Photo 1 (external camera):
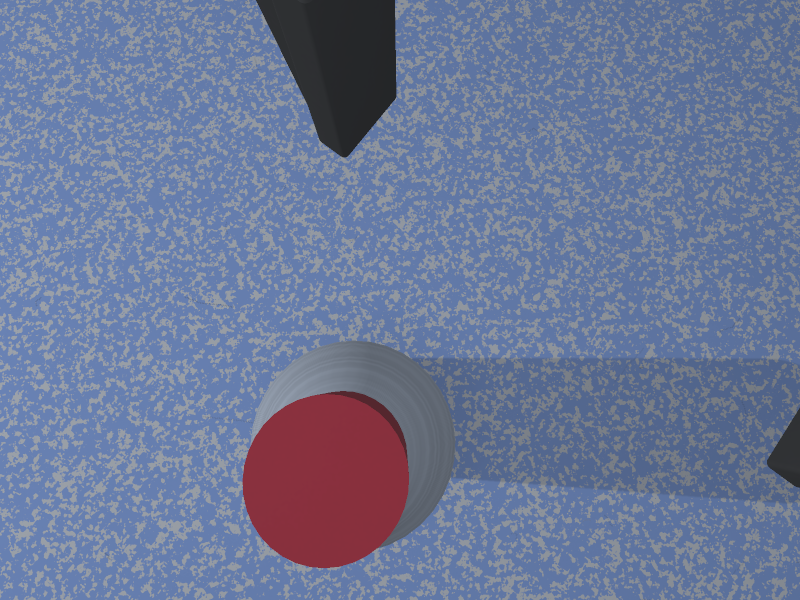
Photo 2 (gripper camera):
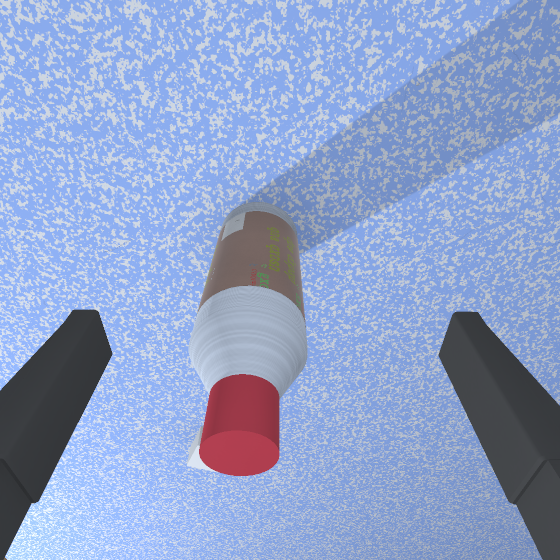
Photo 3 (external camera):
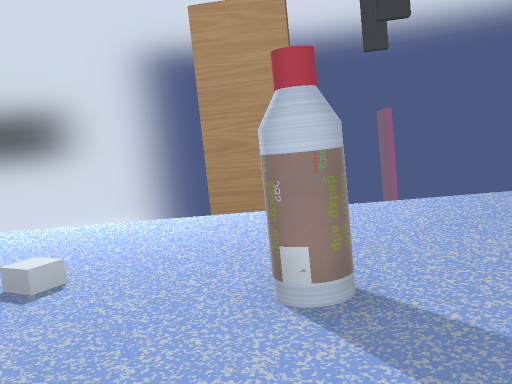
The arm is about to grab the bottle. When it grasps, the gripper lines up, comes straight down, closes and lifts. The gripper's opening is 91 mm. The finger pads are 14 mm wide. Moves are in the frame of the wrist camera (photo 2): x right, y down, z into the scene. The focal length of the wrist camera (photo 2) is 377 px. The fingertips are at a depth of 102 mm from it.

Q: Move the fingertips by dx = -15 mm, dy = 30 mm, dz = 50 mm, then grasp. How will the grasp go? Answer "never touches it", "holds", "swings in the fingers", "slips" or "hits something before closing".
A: holds
